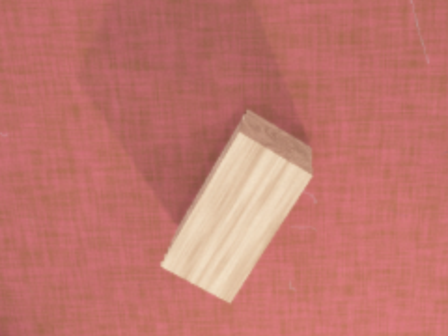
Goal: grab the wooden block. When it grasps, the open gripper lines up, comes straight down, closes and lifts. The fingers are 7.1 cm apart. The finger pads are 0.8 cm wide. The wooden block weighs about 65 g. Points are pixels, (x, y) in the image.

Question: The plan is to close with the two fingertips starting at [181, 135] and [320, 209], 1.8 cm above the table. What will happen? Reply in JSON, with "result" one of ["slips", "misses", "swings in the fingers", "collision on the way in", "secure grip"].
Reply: {"result": "secure grip"}
